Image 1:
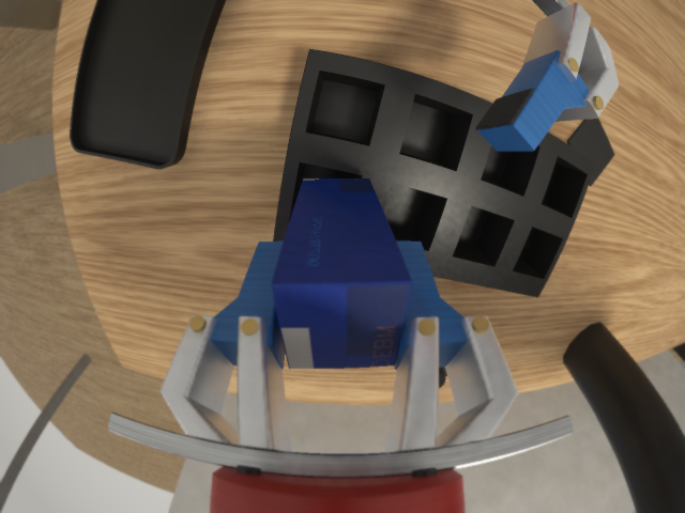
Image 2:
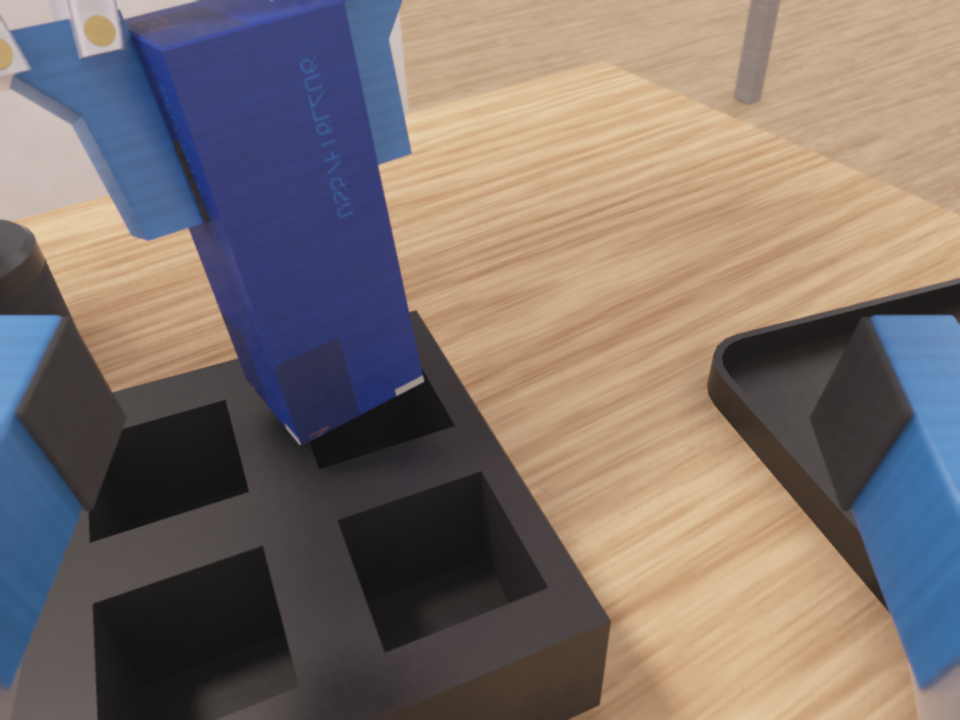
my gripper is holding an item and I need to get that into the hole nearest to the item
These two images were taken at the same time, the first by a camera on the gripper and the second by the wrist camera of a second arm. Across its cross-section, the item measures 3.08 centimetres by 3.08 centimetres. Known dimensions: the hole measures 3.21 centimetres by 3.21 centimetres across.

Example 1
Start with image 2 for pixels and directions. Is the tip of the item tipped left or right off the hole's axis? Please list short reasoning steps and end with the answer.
Tip at (333, 382)
50 mm back along its center line: (273, 180)
If it were straight, that would be at (293, 185)
The difference has a component of 19.3 px left
At about 5.33 px/mm, that's 19.3 / 5.33 = 3.6 mm
Its rear end leans asin(3.6 / 50) = 4° that way, so its tip points right
So: right
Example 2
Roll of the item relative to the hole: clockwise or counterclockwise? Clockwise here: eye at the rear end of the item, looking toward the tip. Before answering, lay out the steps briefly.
Across its tip, its midline runs from (274, 411) to (388, 355)
Matched to the hole, that would run from (270, 404) to (394, 361)
So it's rolled about 13° counterclockwise
So: counterclockwise
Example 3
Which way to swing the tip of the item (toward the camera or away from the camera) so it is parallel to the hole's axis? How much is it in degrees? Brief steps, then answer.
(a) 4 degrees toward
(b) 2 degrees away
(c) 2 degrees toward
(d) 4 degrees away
If it were straight, the item would be seen about 50° from end-on
It's seen about 54° from end-on
Its rear end leans 54 - 50 = 4° away from the camera, so its tip points toward the camera
So: d
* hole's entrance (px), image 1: (324, 198)
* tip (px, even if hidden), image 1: (336, 208)
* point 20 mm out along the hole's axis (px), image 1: (321, 209)
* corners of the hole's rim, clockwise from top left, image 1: (299, 162), (362, 175), (347, 233), (288, 221)
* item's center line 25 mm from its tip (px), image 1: (337, 231)
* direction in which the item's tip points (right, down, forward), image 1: [-0.04, -0.53, 0.85]
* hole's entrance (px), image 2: (368, 403)
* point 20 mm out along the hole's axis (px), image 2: (357, 337)
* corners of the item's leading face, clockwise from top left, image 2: (249, 381), (359, 330), (421, 383), (302, 445)
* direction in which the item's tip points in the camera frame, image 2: [0.12, 0.80, 0.59]
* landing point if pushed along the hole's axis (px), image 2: (338, 408)
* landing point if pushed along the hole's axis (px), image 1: (337, 203)
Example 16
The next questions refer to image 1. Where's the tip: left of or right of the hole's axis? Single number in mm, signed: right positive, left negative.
6.9
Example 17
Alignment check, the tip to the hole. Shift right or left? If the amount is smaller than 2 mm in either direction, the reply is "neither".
left
